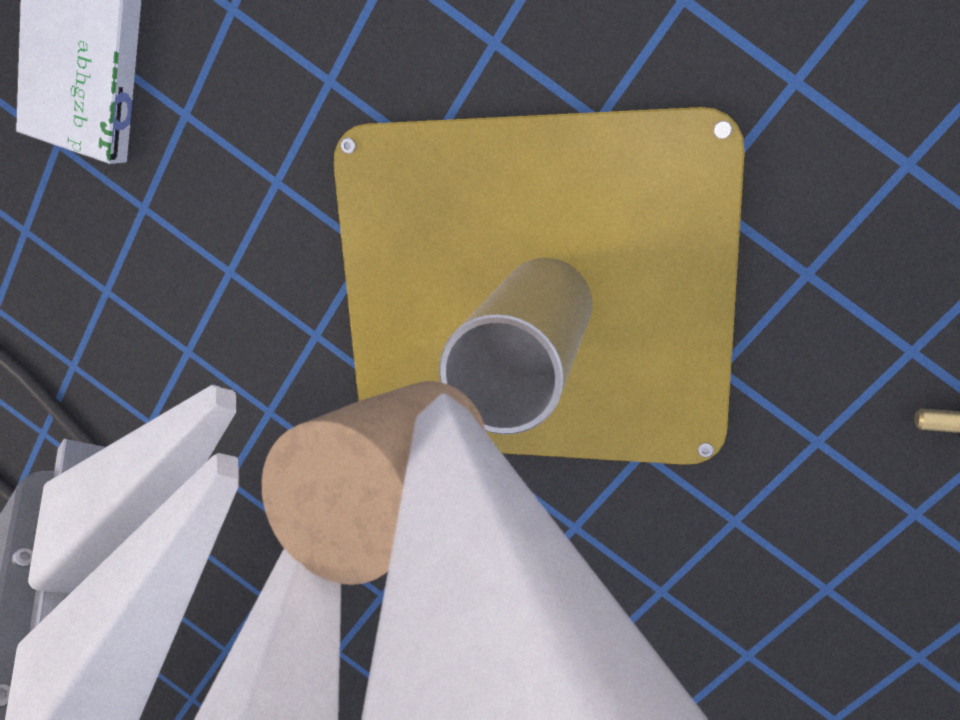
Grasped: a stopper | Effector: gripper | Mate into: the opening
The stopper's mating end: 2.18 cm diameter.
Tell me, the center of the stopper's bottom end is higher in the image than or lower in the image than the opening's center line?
Lower
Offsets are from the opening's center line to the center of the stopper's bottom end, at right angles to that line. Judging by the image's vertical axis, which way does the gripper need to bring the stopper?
Up
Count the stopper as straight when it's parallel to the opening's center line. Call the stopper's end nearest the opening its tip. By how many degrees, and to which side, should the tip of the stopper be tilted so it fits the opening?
8.6° to the left
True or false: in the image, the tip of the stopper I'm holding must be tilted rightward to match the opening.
False
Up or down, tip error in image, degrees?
Down 5.9°
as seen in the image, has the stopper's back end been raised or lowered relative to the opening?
it's been raised.
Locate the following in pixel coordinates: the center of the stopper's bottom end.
(435, 434)
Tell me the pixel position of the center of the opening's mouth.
(499, 376)
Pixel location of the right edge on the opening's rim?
(555, 381)
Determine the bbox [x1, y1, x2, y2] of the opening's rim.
[445, 323, 554, 428]
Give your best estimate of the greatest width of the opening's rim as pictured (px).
112 px
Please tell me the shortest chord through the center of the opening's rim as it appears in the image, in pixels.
102 px
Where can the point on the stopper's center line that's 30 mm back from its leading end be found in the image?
(339, 499)
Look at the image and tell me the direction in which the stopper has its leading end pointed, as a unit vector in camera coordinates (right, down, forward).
[0.38, -0.20, 0.90]
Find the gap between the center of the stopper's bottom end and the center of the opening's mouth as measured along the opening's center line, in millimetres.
25.3 mm
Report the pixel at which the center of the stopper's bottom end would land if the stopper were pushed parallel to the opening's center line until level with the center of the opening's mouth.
(471, 384)
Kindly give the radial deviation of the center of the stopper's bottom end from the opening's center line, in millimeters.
6.3 mm
